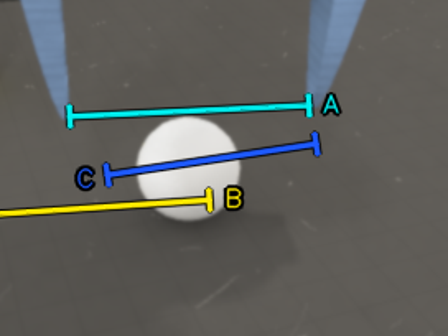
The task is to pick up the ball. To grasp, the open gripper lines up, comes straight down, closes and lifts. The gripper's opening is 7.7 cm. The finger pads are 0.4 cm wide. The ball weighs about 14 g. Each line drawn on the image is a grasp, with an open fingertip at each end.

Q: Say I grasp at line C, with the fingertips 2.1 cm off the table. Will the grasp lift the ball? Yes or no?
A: Yes
